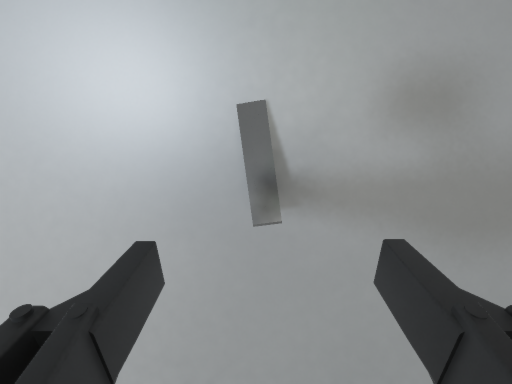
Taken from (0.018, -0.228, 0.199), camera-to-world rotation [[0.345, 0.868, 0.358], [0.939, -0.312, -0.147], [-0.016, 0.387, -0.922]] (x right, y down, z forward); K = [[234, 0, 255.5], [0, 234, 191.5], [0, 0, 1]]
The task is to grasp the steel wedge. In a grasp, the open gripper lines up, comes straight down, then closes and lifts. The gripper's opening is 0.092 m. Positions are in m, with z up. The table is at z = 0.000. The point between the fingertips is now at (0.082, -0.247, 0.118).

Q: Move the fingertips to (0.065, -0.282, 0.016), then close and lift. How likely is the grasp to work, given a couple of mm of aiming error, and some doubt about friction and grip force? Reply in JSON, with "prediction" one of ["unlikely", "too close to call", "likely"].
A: {"prediction": "unlikely"}

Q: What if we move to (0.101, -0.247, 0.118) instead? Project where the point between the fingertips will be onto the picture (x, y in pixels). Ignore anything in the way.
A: (281, 294)

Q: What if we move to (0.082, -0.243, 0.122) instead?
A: (278, 266)

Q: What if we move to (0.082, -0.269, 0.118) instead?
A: (221, 276)

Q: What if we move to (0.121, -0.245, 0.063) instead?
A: (286, 251)

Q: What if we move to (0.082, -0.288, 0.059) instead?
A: (209, 220)

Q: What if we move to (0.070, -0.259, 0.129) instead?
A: (227, 266)

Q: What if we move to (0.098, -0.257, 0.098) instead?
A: (259, 265)

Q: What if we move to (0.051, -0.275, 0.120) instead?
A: (173, 223)
